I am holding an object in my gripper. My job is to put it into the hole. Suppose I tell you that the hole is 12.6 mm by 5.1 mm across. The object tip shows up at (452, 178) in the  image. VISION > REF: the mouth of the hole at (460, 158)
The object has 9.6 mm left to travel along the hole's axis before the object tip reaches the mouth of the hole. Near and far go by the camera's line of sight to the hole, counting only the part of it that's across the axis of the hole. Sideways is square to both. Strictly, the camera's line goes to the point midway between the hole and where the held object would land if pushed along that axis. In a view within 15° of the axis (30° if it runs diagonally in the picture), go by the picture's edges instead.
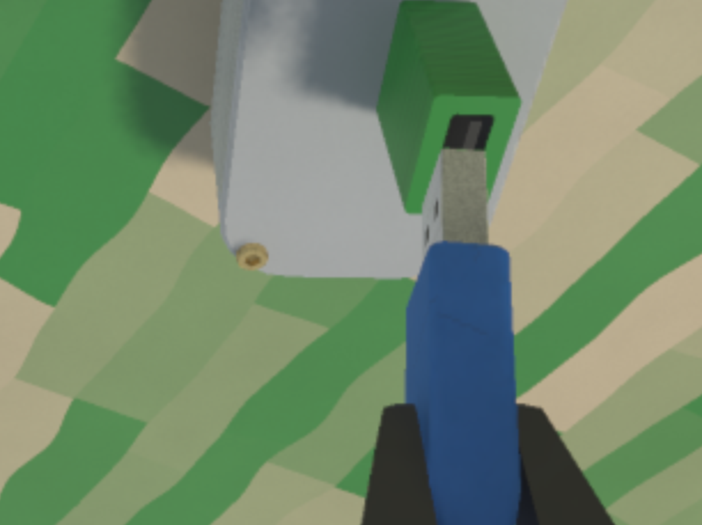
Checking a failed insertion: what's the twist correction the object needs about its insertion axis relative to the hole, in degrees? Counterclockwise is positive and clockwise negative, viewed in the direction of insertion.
-4°

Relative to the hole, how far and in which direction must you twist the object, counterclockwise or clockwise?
Twist it 4° clockwise.

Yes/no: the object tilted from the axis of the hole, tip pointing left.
No

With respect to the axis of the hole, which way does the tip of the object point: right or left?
Right

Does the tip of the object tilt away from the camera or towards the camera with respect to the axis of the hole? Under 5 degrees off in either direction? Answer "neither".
Towards

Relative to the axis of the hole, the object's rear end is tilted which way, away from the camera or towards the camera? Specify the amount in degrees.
Away, 14 degrees

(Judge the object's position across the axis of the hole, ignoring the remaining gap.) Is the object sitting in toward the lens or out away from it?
in

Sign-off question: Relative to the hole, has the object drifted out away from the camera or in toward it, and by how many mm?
In toward the camera, 6.1 mm
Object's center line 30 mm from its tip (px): (457, 449)
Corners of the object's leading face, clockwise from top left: (441, 146), (486, 149), (462, 208), (421, 205)
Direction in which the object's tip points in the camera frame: [0.10, -0.88, 0.46]
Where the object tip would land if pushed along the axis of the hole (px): (433, 125)
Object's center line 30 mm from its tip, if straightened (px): (528, 398)
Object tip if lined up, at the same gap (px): (480, 212)
